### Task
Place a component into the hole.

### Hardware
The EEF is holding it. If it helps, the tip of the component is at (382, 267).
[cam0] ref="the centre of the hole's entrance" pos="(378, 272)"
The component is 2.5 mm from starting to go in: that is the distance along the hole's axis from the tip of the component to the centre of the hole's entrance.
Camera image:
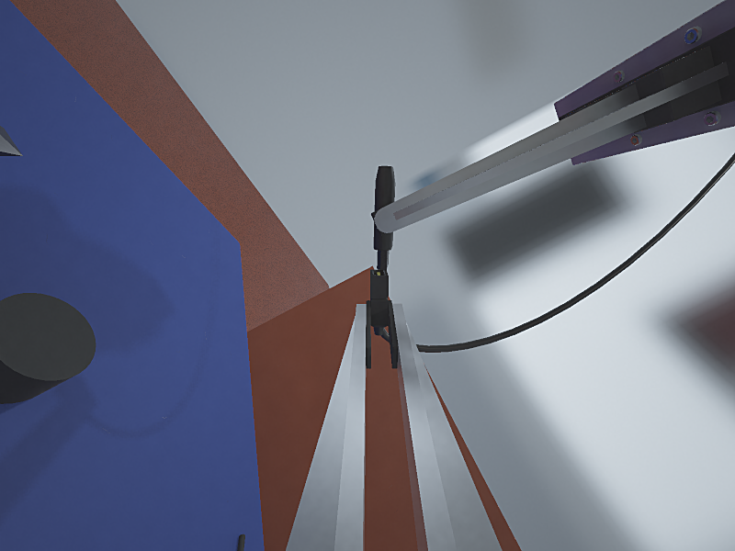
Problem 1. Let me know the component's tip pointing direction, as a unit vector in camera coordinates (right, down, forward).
[-0.02, 0.97, 0.22]
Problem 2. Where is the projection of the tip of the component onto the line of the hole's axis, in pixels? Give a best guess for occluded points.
(378, 267)
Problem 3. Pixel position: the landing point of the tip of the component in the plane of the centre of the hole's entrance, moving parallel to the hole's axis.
(382, 272)
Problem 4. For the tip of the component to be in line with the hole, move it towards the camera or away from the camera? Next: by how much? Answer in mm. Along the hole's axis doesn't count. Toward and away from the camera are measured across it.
Unclear from this view: probably between 4 mm towards and 7 mm away. I'd look again from closer, or from another side.
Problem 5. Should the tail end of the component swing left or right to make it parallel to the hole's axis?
Left
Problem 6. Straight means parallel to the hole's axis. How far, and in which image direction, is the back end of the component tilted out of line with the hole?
2° to the right
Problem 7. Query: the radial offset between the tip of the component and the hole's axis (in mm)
2
